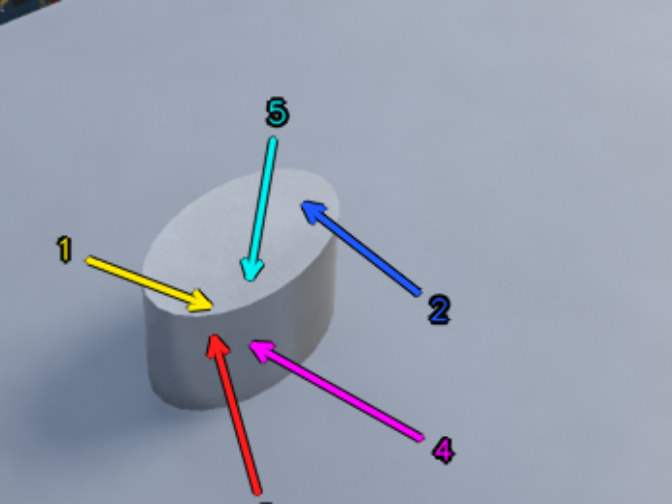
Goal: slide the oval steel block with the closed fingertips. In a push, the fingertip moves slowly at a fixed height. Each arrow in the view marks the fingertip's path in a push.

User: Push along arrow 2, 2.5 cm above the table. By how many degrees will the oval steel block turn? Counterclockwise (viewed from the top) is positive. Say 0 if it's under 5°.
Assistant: 24
